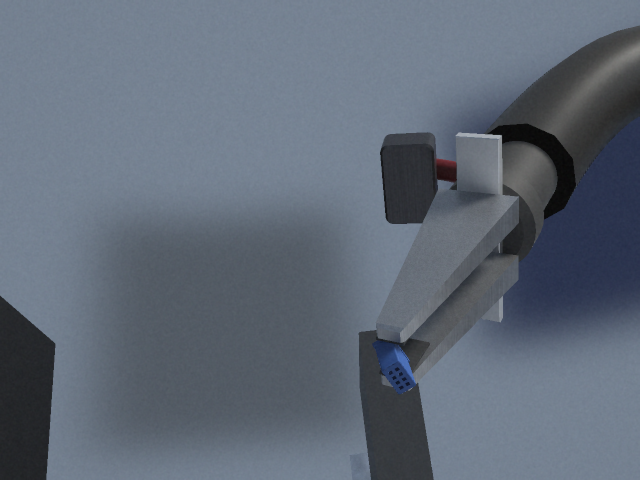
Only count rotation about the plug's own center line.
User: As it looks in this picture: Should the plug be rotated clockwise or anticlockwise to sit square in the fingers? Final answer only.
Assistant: Clockwise
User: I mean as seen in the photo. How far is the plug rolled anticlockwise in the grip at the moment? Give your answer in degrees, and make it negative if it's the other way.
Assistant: 25
